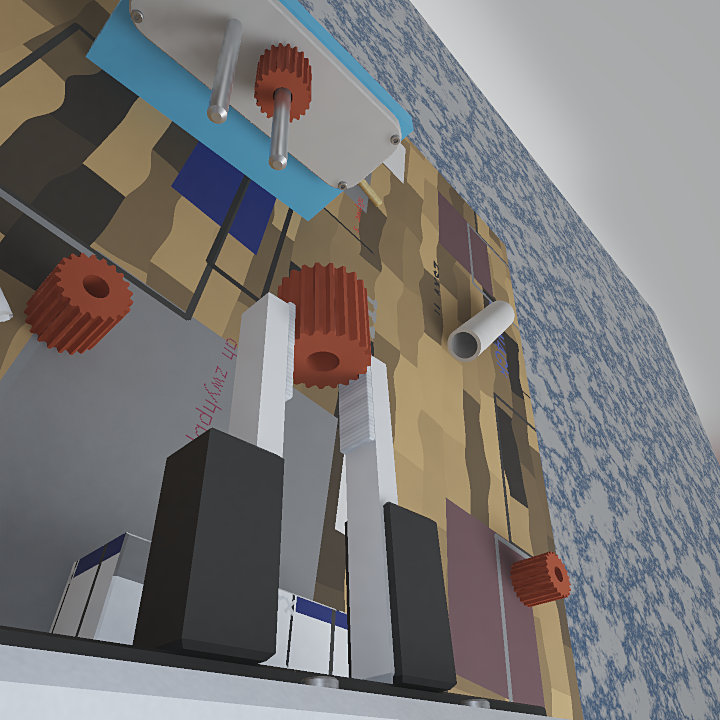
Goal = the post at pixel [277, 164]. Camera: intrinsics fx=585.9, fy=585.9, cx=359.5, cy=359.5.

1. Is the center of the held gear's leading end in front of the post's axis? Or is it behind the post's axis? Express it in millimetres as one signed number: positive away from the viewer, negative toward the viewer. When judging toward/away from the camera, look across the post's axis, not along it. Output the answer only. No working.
-15.1
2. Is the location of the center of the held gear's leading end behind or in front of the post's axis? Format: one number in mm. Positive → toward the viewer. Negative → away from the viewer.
15.1
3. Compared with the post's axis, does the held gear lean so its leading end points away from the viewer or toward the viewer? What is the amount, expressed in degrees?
1 degree toward
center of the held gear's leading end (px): x=322, y=294
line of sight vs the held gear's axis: 47 degrees
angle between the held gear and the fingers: 1 degree
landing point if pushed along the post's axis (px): x=322, y=129
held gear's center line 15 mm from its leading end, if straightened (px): x=322, y=339
